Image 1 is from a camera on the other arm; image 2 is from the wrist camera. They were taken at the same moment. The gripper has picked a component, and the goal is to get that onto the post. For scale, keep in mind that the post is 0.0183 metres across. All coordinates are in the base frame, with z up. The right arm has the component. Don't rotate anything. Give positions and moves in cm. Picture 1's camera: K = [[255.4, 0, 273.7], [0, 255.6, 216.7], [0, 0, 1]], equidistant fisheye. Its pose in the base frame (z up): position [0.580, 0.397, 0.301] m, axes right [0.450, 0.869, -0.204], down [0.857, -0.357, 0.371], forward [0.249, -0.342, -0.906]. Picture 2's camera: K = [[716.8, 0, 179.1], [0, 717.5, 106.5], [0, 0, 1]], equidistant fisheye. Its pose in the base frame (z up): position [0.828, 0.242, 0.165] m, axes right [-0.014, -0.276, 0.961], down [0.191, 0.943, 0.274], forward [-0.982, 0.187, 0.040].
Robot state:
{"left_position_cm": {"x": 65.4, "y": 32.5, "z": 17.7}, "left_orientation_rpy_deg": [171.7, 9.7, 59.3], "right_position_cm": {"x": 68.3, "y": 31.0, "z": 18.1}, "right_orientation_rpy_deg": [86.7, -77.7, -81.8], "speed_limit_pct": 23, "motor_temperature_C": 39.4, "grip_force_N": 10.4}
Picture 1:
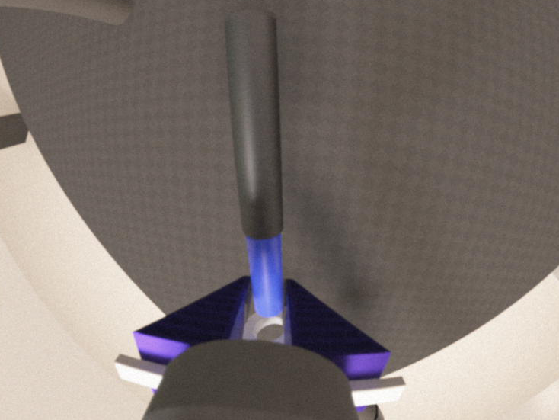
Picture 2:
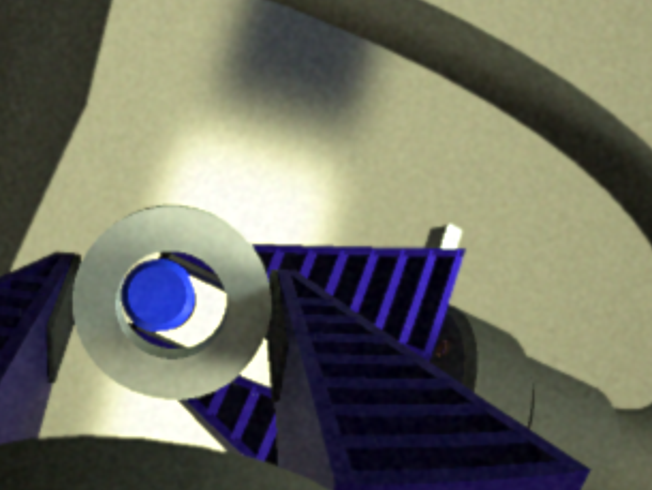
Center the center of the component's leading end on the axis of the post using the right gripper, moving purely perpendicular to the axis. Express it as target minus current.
{"x": 0.0, "y": 0.0, "z": -0.4}
